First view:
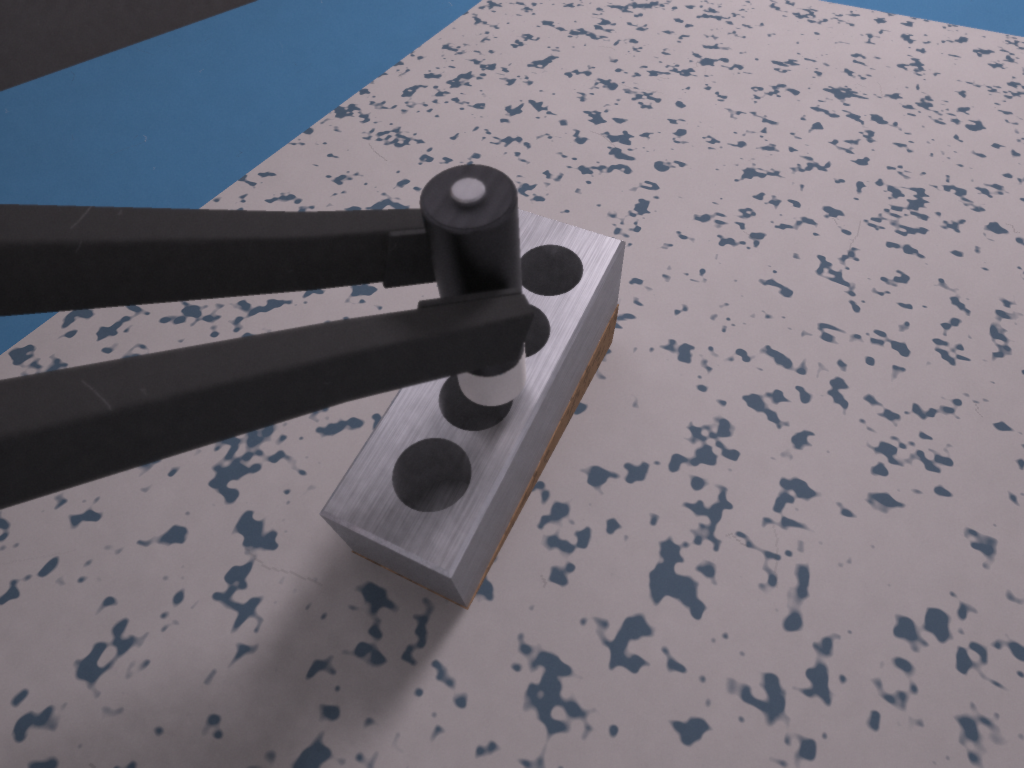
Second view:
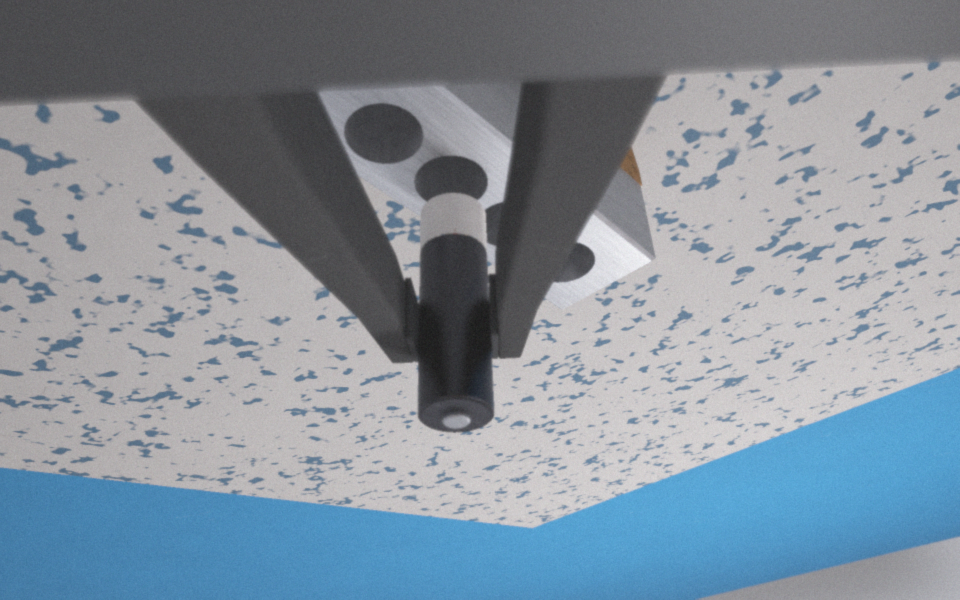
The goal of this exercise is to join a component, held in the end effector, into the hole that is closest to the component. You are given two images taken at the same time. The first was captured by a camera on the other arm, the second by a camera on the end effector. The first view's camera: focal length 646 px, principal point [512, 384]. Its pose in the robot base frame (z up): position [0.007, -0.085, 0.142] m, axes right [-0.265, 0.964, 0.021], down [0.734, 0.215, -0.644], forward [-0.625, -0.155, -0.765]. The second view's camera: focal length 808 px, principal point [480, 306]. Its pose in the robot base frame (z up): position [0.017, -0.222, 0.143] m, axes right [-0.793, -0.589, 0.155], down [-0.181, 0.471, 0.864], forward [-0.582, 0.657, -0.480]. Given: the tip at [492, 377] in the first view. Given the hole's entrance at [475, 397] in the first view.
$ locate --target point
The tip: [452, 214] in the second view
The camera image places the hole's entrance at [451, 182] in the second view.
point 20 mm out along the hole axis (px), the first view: [464, 345]
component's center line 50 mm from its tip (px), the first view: [468, 195]
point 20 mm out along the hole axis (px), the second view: [452, 252]
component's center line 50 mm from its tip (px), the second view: [456, 416]
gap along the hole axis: 5.3 mm
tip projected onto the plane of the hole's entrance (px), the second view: [452, 196]
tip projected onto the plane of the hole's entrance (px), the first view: [494, 390]
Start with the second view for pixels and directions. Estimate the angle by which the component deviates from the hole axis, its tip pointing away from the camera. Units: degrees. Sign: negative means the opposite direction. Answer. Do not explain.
-1
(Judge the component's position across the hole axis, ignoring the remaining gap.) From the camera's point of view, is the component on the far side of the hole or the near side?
The far side
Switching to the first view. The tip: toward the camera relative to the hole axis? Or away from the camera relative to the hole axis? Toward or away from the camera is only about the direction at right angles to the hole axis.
away
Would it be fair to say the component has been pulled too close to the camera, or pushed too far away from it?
pushed
